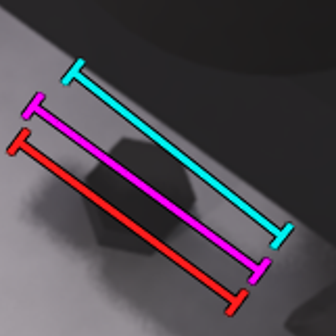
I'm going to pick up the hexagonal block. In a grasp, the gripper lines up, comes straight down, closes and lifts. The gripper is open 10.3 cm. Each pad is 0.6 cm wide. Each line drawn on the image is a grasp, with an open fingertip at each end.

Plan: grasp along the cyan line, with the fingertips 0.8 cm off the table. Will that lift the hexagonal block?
No
